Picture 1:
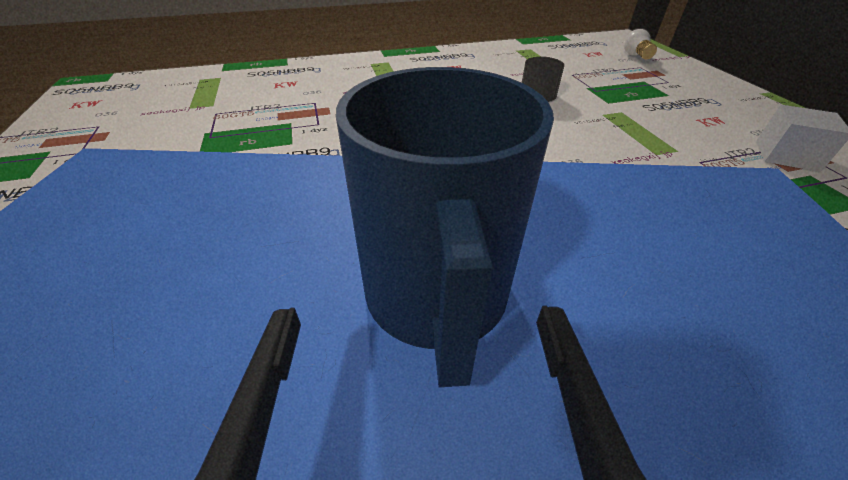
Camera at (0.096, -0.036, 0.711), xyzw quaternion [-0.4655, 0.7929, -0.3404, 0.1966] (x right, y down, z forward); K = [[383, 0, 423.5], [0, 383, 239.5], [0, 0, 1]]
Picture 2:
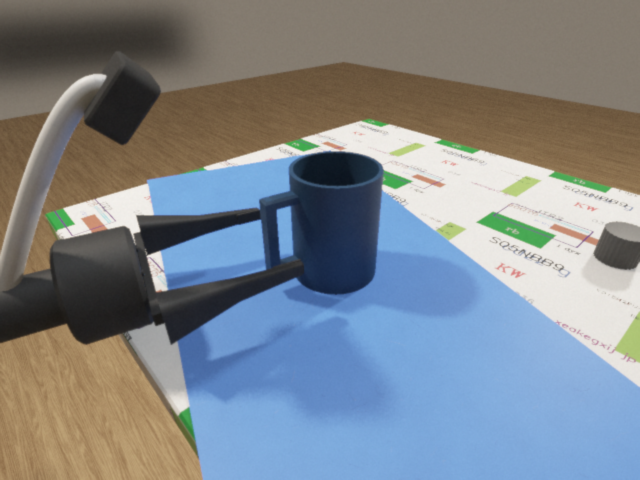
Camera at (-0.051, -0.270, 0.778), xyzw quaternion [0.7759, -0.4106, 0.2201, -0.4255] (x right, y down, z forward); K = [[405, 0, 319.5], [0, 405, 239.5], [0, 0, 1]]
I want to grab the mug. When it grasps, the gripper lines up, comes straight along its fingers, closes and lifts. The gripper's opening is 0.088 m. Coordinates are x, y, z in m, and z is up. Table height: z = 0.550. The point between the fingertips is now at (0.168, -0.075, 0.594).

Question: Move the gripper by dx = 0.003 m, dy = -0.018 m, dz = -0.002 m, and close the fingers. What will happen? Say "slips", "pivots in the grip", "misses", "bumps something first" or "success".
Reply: success

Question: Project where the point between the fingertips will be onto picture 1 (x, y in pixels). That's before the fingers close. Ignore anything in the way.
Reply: (455, 293)

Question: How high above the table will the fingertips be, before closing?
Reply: 0.041 m

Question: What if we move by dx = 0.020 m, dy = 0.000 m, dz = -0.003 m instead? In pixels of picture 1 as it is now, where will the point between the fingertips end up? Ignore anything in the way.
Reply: (395, 283)

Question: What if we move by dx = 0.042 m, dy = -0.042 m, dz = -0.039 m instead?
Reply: (448, 269)

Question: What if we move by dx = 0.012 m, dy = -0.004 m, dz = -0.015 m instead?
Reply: (414, 309)

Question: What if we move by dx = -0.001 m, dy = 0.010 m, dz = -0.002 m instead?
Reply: (395, 330)

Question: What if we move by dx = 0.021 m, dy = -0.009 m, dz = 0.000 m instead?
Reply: (413, 269)

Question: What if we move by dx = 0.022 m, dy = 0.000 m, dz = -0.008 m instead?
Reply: (393, 287)

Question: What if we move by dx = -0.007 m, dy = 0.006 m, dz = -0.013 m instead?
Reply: (414, 354)
